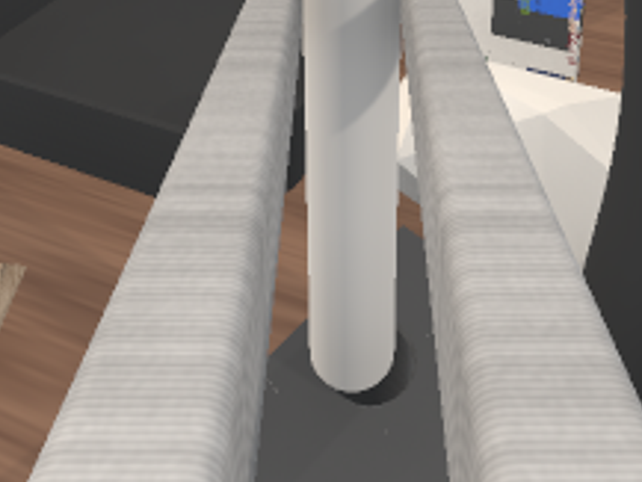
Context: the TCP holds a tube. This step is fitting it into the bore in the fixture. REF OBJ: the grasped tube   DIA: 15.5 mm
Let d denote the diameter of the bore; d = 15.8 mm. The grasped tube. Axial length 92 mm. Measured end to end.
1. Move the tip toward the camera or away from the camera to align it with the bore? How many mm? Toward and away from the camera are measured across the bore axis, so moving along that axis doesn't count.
toward, 0.1 mm
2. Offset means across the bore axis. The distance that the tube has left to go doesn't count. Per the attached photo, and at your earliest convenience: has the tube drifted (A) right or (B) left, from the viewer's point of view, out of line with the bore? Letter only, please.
B
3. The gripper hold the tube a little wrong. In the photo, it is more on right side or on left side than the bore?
Left side
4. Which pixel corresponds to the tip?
(352, 347)
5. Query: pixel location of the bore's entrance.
(369, 357)
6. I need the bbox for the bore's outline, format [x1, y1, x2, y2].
[327, 316, 412, 402]
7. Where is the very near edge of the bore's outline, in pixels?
(369, 402)
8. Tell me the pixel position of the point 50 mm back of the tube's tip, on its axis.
(352, 117)
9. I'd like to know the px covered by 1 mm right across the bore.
5.4
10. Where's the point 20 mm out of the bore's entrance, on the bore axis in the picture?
(370, 271)
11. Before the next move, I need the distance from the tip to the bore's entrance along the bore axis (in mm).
2.1 mm
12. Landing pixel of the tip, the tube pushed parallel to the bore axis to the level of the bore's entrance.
(352, 356)
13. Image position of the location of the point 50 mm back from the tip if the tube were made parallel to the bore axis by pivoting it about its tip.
(352, 117)
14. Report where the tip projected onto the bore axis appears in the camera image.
(369, 348)
